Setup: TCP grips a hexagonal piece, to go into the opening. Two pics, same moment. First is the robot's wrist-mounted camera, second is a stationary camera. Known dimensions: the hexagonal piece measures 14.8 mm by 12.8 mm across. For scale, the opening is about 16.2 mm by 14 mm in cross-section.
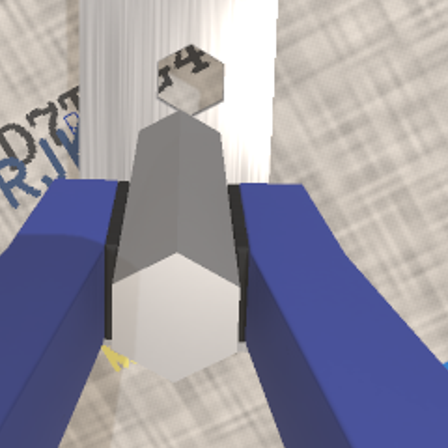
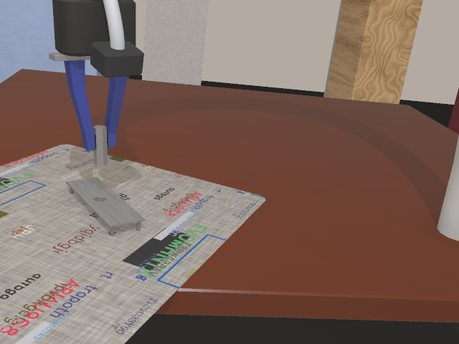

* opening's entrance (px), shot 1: (190, 81)
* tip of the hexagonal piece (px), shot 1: (179, 153)
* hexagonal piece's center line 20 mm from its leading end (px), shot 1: (177, 210)
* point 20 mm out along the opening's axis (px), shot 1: (186, 108)
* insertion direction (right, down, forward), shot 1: [0.05, -0.18, 0.98]
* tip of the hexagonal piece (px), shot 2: (101, 164)
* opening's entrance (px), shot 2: (100, 199)
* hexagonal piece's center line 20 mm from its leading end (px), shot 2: (100, 147)
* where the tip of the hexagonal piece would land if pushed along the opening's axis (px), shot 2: (100, 199)
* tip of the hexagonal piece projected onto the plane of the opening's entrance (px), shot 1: (190, 83)
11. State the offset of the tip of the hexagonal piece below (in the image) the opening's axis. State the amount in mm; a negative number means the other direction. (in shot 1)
0
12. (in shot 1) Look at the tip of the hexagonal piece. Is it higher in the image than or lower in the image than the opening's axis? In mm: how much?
0 mm
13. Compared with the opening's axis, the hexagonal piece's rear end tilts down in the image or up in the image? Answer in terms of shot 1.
down
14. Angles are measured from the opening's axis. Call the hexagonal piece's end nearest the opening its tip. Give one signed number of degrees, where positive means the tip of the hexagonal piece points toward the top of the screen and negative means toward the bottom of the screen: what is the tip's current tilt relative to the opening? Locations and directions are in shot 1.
2.0
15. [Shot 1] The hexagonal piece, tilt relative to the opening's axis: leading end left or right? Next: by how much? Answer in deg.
2.6° left
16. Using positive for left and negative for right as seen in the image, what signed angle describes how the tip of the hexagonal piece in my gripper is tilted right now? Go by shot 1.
2.6°
